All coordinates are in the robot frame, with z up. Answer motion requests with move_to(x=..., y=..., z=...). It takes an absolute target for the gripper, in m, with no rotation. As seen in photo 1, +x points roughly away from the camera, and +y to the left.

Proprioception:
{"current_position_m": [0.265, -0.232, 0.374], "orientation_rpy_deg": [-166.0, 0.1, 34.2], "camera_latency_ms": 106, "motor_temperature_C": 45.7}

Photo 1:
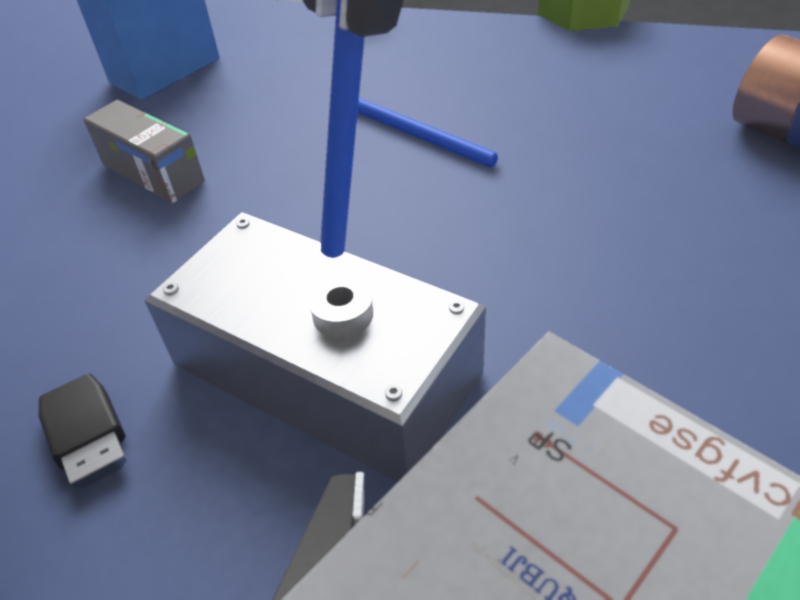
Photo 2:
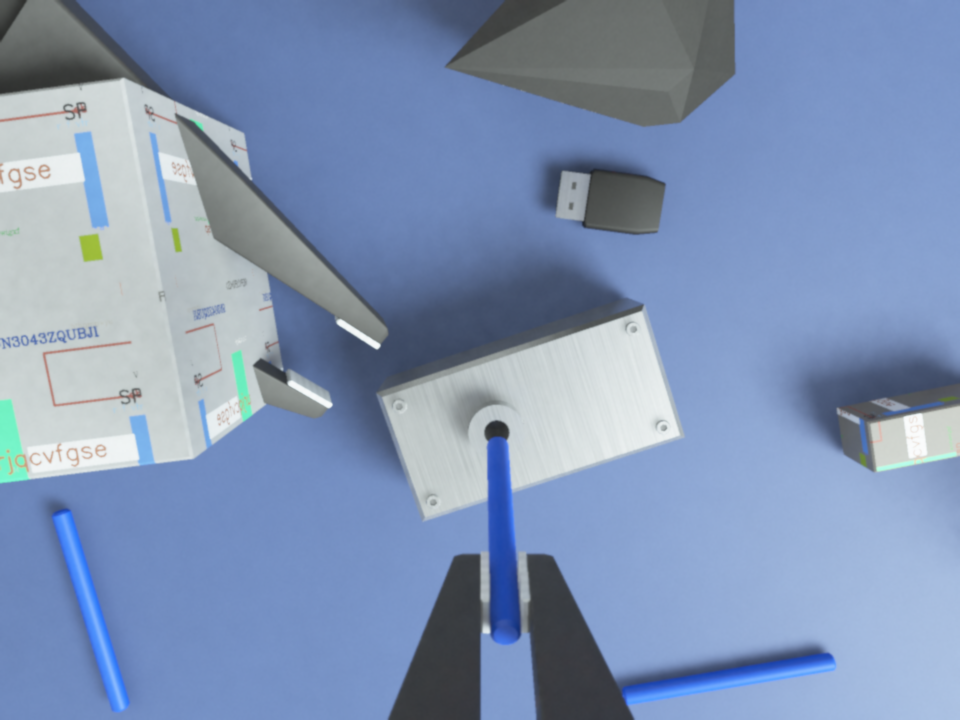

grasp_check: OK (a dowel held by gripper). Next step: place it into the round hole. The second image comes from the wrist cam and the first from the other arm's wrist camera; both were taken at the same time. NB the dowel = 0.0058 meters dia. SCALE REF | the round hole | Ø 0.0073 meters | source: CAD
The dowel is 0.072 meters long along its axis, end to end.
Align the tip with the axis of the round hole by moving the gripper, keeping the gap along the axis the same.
move_to(x=0.265, y=-0.232, z=0.374)
